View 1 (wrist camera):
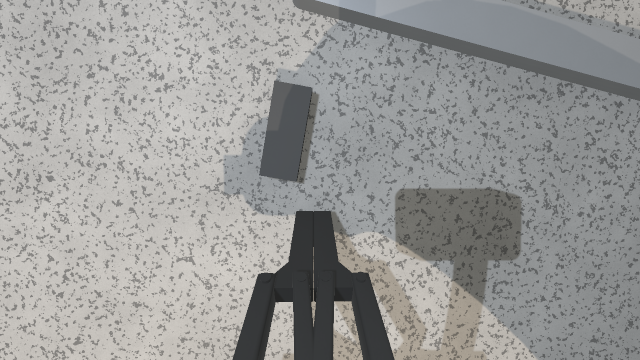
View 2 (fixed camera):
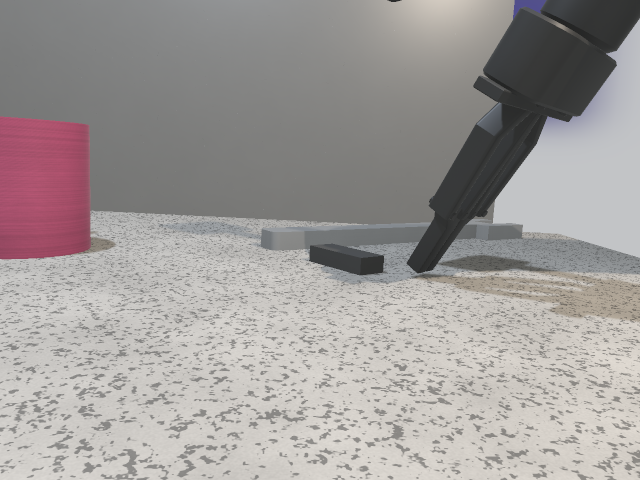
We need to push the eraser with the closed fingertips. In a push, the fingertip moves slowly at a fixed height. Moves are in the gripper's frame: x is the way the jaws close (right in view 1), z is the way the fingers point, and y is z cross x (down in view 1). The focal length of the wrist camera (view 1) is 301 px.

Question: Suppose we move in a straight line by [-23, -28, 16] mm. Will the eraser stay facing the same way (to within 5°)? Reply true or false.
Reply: false
